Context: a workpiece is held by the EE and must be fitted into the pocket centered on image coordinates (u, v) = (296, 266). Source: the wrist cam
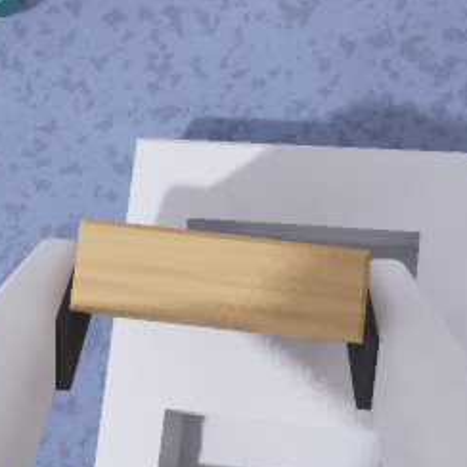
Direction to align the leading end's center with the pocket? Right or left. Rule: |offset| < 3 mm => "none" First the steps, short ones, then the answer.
Leading end at (219, 292), pocket at (296, 266)
Gap along the axis ≈ 5.2 mm
Pushed straight in, it lands at (227, 298)
Its miss has a component of 69.5 px left
Scale that way ≈ 6.69 px/mm
Offset = 69.5 / 6.69 = 10.4 mm
Answer: Right
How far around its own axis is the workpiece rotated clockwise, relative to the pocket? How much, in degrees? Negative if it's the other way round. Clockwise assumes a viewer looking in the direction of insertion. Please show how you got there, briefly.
Across its leading end, its midline runs from (111, 280) to (328, 305)
Matched to the pocket, that would run from (111, 281) to (329, 303)
So it's rolled about 1° clockwise
Answer: 1
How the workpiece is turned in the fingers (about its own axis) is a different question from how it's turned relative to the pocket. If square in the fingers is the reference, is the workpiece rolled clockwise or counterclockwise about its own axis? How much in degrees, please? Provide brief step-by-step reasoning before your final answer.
Across its leading end, its midline runs from (111, 280) to (328, 305)
Square in the fingers, that would run from (110, 285) to (329, 299)
So it's rolled about 3° clockwise
Answer: Clockwise, 3°
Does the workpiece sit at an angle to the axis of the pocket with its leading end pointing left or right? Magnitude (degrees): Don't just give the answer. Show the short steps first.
Leading end at (219, 292)
30 mm back along its center line: (220, 283)
If it were straight, that would be at (164, 250)
The difference has a component of 54.0 px right
At about 8.14 px/mm, that's 54.0 / 8.14 = 6.6 mm
Its back end leans asin(6.6 / 30) = 13° that way, so its leading end points left
Answer: Left, 13°
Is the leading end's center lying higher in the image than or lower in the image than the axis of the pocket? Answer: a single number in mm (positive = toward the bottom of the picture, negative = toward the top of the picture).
4.4
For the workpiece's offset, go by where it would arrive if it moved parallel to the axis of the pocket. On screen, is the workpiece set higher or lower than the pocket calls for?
lower
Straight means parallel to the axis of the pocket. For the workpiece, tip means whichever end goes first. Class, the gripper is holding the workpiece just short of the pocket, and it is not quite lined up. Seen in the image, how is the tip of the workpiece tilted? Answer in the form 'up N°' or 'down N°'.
up 8°
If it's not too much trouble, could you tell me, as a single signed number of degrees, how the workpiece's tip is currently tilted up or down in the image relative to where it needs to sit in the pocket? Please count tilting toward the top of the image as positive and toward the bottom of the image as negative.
+8°
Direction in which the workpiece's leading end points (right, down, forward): [0.01, 0.08, 1.00]
